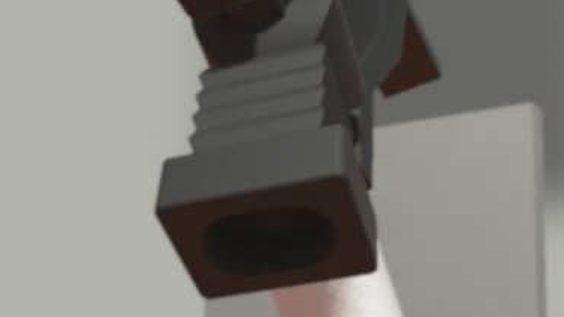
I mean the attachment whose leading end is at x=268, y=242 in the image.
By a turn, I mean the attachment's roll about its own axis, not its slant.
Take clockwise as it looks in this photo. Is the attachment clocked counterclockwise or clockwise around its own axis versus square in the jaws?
Clockwise

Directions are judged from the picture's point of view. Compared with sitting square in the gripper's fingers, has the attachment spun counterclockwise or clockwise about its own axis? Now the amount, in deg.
Clockwise, 11°
